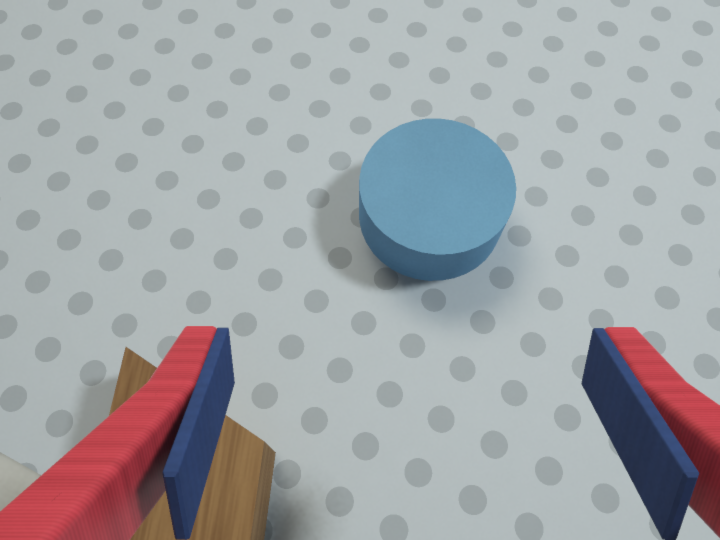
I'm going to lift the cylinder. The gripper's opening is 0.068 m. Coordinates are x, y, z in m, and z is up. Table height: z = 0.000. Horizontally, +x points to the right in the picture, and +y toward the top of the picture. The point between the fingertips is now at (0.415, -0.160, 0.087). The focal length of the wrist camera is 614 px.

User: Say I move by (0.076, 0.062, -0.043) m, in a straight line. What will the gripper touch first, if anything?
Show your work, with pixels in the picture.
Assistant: Path of the gripper's tip: (409, 355) to (648, 188)
Height above the table: 0.087 m to 0.044 m
Nothing is in the way.
Answer: Nothing

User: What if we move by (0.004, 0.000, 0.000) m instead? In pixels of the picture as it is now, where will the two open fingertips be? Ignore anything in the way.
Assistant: (252, 355) and (605, 355)

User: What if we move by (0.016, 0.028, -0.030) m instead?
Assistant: (325, 281) and (591, 281)
